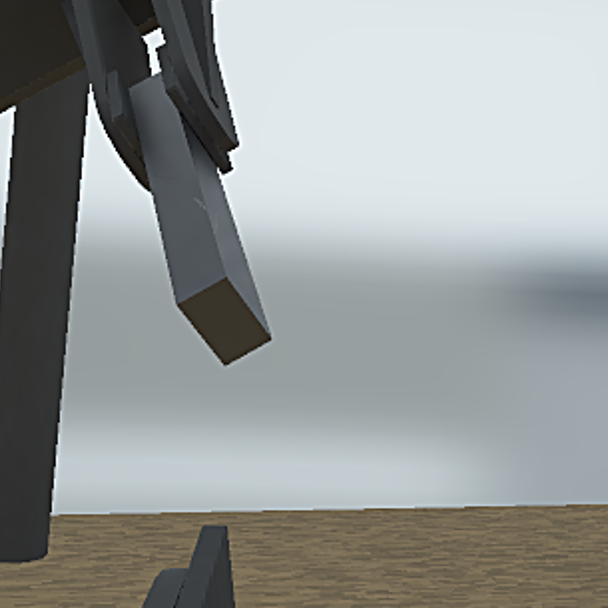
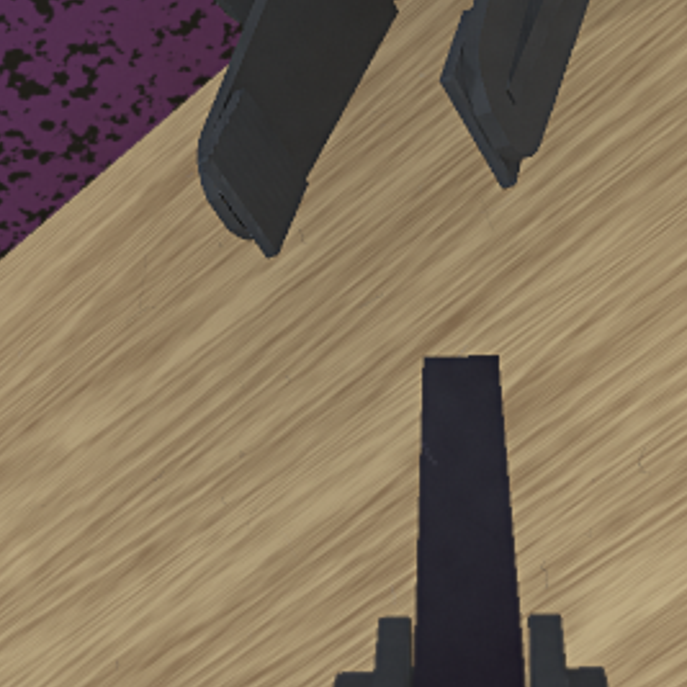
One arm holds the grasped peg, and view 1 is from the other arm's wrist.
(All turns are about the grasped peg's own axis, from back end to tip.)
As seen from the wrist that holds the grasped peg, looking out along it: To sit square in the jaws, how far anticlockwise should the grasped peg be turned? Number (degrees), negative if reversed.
0.0
